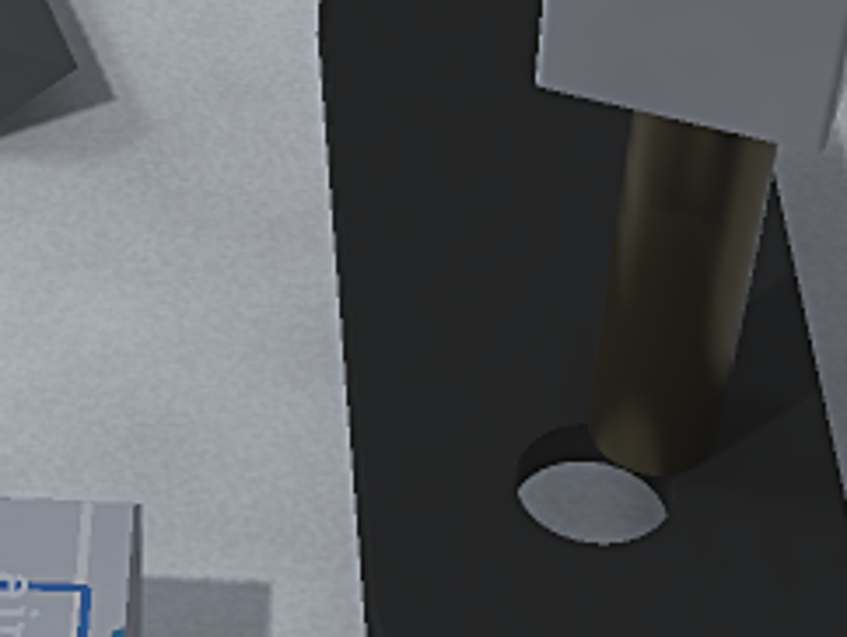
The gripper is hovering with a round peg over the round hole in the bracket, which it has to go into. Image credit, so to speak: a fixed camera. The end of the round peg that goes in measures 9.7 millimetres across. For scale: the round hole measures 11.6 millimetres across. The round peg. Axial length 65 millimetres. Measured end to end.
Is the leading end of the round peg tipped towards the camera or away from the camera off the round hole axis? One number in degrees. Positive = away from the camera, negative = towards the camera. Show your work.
Leading end at (653, 422)
20 mm back along its center line: (685, 243)
If it were straight, that would be at (689, 224)
The difference has a component of 17.9 px towards the camera
At about 10.05 px/mm, that's 17.9 / 10.05 = 1.8 mm
Its rear end leans asin(1.8 / 20) = 5° that way, so its leading end points away from the camera
=> 5

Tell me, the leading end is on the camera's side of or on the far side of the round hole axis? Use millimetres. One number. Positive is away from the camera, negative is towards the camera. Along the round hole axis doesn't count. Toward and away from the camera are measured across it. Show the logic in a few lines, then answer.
Leading end at (653, 422), round hole at (595, 482)
Gap along the axis ≈ 0.6 mm
Pushed straight in, it lands at (652, 428)
Its miss has a component of 63.4 px away from the camera
Scale that way ≈ 10.09 px/mm
Offset = 63.4 / 10.09 = 6.3 mm
=> 6.3
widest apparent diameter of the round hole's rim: 161 px
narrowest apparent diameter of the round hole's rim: 118 px
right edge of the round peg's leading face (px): (719, 433)
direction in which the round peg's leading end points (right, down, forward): [0.01, 0.60, 0.80]
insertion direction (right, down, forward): [-0.01, 0.67, 0.75]
